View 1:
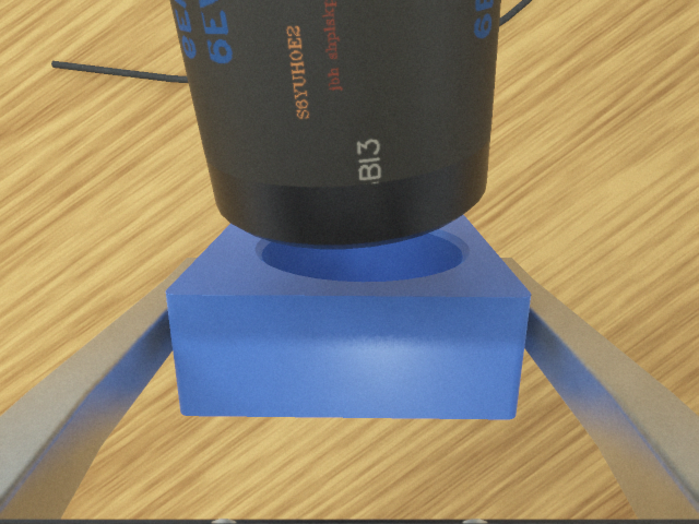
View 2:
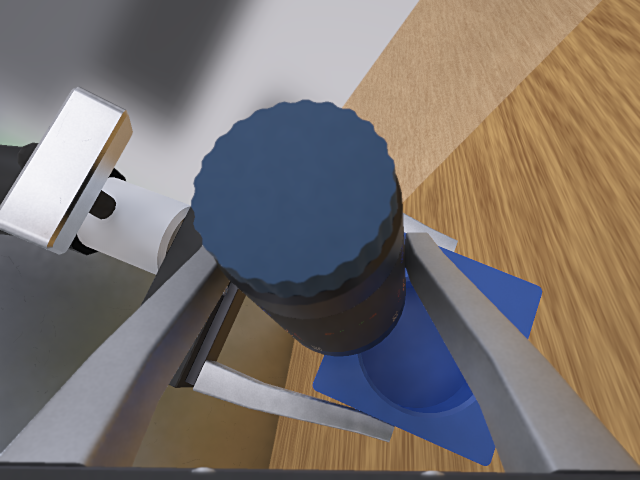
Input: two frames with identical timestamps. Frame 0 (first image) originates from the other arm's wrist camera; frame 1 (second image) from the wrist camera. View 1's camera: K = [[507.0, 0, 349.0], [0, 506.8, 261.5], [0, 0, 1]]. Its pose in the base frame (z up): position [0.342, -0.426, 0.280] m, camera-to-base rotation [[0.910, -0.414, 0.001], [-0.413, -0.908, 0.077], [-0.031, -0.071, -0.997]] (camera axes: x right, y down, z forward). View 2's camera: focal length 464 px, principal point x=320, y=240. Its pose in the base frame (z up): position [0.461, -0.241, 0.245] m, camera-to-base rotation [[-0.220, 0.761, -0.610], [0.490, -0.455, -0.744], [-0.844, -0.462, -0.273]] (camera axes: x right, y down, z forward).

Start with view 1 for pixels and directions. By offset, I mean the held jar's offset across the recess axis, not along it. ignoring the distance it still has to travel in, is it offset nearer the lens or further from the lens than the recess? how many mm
nearer the lens, 48.1 mm

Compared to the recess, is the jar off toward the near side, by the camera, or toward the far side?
Toward the near side, 48.1 mm.

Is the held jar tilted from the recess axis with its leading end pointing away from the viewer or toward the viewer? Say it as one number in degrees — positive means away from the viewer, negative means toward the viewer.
+13

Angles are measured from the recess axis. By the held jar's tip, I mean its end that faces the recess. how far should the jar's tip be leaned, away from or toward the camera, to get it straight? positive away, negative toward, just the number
-13°

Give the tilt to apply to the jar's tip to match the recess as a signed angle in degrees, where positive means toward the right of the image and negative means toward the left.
-4°

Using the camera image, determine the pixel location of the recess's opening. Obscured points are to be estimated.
x=361, y=244

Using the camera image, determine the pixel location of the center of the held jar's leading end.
x=350, y=188

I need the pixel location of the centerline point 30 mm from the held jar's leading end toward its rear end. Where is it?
x=339, y=41

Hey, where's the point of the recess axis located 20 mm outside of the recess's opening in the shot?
x=362, y=183

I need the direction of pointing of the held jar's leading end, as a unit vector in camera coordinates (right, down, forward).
[0.07, 0.85, 0.52]

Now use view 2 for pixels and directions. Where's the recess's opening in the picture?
x=426, y=343

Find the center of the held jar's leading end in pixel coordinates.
x=340, y=291

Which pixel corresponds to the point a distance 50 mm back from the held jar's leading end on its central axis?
x=321, y=250

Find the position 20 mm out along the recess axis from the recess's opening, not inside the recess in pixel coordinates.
x=435, y=341

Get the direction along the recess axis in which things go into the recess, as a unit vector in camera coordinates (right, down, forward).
[0.00, 0.26, 0.97]

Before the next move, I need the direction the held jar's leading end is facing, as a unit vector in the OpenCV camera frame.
[0.18, 0.39, 0.90]

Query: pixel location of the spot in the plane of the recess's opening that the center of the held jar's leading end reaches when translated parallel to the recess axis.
x=338, y=299

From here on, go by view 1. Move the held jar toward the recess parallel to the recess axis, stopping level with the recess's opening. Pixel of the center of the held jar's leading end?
x=350, y=302

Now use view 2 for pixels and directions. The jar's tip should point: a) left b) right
a
